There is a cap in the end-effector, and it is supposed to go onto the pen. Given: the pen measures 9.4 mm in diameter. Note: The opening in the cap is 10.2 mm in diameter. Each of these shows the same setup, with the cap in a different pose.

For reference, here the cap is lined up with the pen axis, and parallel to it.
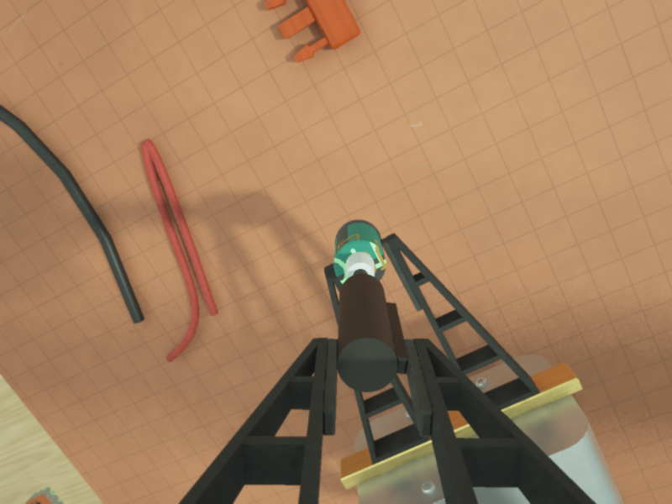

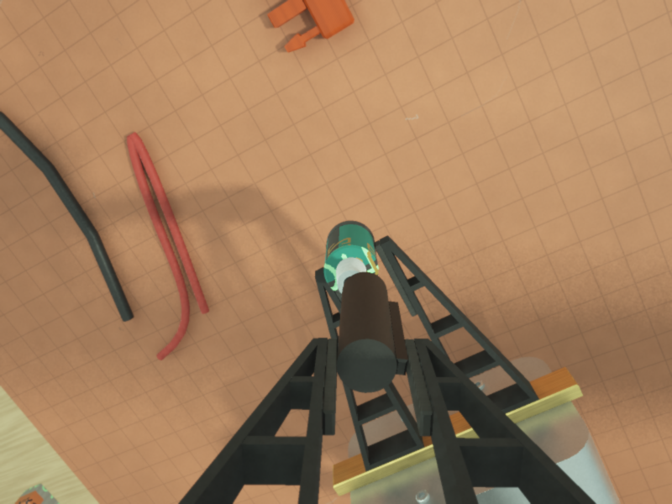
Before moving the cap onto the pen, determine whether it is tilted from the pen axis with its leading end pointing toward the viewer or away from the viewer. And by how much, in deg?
away, 1 degree
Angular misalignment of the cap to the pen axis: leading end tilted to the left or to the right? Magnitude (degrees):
right, 1 degree
